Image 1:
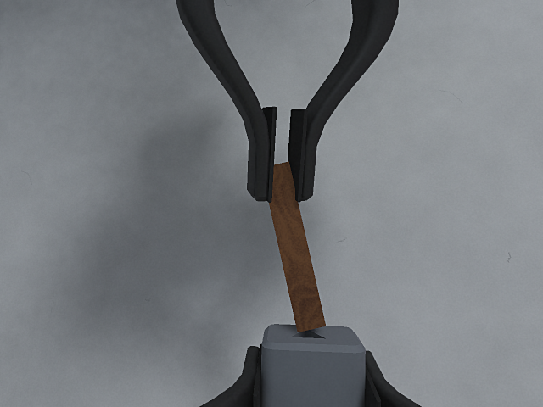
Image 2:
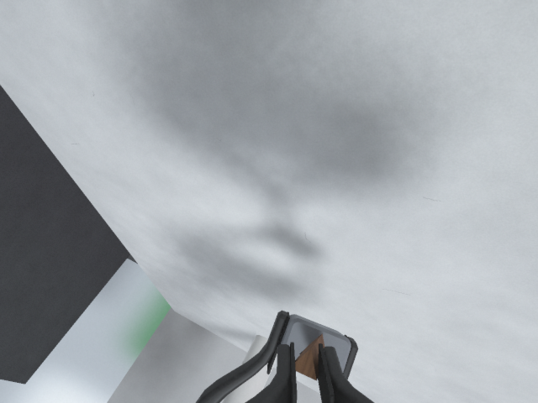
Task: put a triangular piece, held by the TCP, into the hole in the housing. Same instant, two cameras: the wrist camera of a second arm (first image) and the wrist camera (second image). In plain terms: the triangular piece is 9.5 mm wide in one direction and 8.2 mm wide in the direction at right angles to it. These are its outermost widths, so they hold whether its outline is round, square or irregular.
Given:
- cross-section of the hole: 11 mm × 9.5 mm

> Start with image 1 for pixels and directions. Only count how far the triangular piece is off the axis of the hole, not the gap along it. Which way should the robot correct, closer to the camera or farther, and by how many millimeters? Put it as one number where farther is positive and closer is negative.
-4.2 mm

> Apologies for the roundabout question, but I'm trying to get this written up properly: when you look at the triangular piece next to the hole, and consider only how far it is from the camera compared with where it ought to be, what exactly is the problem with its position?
It's too far from the camera

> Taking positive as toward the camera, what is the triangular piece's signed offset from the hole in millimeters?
-4.2 mm

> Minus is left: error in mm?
1.1 mm

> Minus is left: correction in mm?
-1.1 mm

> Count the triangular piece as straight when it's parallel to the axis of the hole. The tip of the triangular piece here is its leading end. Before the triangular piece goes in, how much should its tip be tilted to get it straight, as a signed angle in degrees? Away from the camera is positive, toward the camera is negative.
-2.5°

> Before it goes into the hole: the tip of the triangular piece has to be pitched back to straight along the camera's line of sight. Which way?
Toward the lens

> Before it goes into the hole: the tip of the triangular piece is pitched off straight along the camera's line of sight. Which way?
Away from the lens

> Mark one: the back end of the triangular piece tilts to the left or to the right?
left

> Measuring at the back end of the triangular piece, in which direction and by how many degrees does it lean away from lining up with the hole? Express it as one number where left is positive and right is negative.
+13.9°
